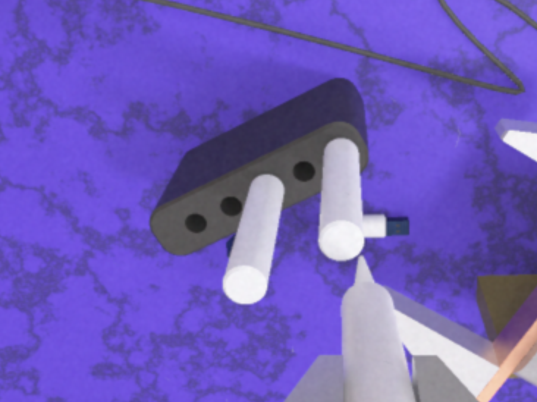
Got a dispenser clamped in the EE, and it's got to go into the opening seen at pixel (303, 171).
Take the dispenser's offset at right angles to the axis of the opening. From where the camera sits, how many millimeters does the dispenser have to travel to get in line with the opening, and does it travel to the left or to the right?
21.7 mm, to the left
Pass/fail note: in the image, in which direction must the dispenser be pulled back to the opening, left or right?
Left
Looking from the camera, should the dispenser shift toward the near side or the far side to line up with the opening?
Near side
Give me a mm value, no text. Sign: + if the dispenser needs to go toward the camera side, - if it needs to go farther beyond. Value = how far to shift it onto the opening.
6.4
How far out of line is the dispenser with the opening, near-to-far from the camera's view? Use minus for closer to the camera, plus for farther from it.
+6.4 mm
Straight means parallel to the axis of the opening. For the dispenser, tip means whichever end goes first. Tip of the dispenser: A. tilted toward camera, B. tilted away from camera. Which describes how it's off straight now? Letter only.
B
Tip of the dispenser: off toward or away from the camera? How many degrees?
Away, 15°
